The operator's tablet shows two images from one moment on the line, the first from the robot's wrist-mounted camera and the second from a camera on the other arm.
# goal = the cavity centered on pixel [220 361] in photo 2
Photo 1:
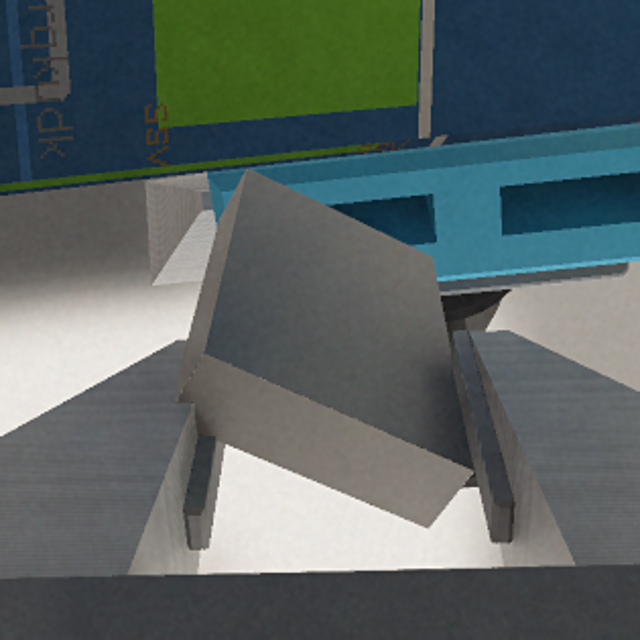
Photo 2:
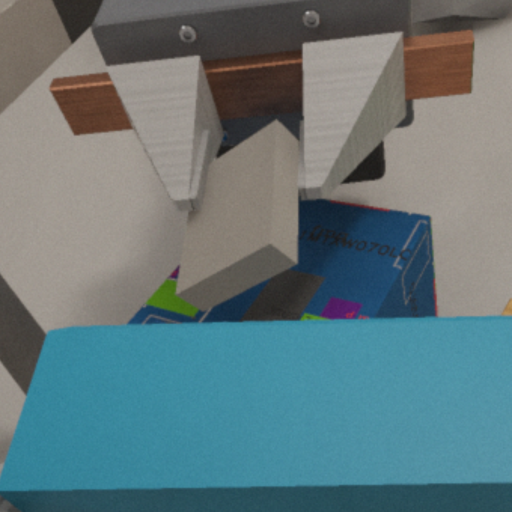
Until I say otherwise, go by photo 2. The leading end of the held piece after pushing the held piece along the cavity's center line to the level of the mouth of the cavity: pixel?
[220, 401]
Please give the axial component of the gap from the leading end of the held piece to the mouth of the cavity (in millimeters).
29.9 mm
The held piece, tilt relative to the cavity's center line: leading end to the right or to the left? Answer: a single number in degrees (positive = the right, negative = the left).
1.2
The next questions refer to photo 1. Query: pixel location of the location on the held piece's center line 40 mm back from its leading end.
[321, 445]
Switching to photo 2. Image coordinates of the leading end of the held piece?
[234, 279]
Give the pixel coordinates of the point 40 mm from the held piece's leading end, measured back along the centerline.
[245, 158]
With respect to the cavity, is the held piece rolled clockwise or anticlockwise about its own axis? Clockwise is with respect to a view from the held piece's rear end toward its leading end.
Clockwise
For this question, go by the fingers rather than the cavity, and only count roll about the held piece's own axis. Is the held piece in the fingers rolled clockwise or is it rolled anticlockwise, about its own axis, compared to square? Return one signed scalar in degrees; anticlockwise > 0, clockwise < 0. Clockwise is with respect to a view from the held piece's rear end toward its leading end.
-30.0
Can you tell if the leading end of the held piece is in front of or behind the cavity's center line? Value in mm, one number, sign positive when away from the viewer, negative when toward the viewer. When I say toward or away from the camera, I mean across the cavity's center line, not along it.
14.7
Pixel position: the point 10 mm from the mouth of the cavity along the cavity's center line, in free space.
[226, 314]
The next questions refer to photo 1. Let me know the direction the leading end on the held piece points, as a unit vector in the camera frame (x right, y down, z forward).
[0.02, -0.40, 0.92]
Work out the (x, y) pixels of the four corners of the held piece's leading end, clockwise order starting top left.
[247, 167], [432, 256], [401, 303], [219, 218]
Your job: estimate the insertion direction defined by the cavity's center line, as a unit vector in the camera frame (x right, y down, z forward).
[0.01, -0.38, 0.92]
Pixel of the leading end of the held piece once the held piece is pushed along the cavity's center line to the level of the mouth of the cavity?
[326, 153]
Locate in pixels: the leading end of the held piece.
[326, 237]
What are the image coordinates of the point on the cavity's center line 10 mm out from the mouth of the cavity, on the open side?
[352, 255]
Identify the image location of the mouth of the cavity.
[350, 227]
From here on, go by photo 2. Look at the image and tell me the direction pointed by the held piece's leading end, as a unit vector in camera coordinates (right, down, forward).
[0.02, 0.80, -0.60]
